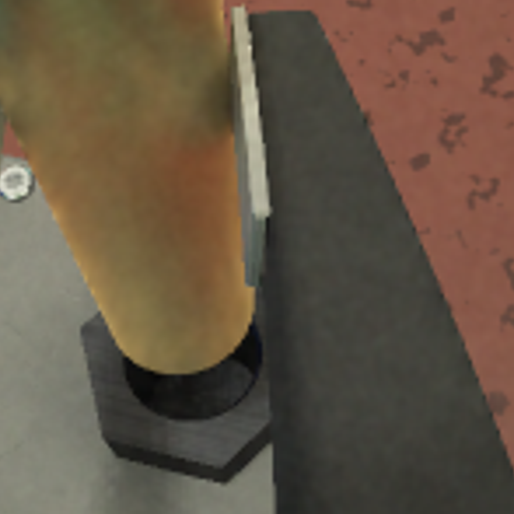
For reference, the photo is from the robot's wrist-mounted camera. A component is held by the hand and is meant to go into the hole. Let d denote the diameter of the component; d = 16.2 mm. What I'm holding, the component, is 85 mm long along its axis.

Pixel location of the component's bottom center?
[179, 304]
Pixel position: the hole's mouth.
[192, 355]
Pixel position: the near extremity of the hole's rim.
[208, 414]
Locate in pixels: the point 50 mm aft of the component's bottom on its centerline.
[104, 41]
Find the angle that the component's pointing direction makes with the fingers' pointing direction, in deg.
80 degrees
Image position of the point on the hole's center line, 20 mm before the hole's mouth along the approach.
[177, 300]
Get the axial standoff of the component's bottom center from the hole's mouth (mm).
18.8 mm
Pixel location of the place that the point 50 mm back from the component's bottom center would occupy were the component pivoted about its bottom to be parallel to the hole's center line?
[106, 40]
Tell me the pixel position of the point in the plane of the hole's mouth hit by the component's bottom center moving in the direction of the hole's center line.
[193, 355]
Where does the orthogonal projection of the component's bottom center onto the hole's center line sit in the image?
[178, 304]
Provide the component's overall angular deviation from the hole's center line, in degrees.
0 degrees
